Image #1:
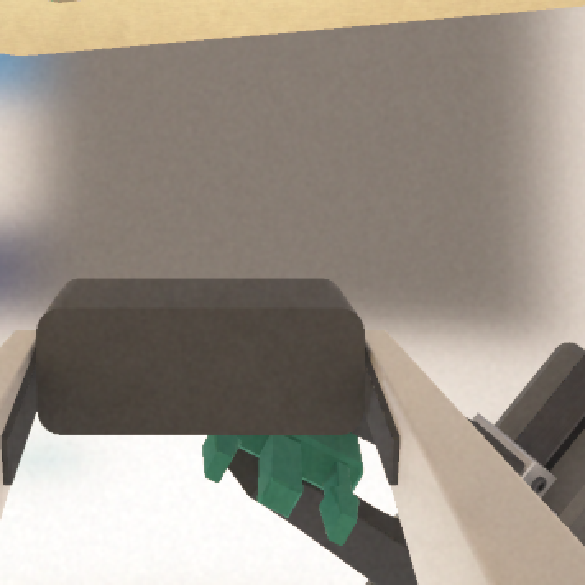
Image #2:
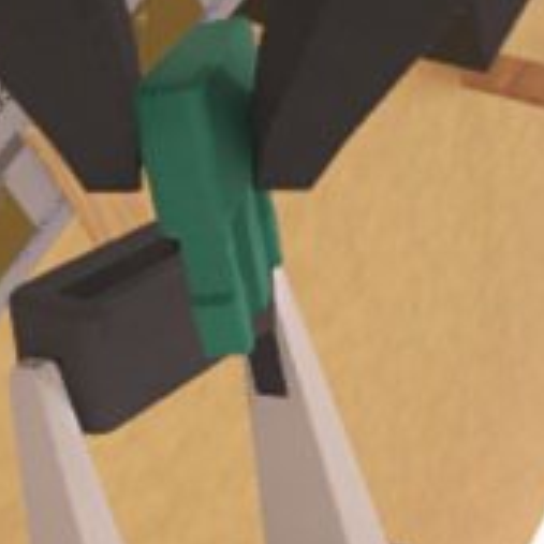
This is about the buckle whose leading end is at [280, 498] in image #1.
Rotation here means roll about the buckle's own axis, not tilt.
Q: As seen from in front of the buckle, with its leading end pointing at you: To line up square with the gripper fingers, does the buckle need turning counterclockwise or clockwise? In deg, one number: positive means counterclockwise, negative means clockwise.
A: -13
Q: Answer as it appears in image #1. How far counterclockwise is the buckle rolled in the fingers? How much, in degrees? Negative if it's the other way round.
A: 13
